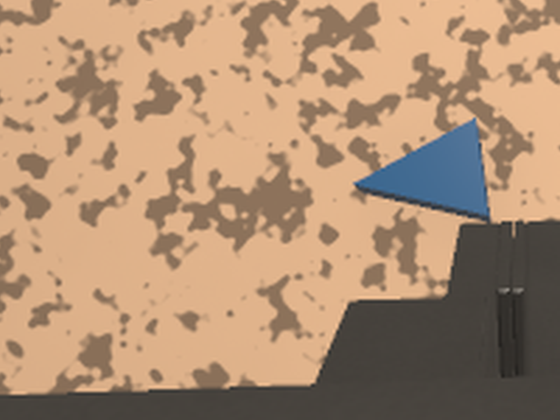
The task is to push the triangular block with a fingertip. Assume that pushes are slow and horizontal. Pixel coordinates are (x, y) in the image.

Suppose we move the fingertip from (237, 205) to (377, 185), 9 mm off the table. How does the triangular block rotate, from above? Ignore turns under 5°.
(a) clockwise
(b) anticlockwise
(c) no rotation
c

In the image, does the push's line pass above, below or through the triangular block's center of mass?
Through it

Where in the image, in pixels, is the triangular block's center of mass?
(441, 177)

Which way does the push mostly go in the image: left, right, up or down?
right
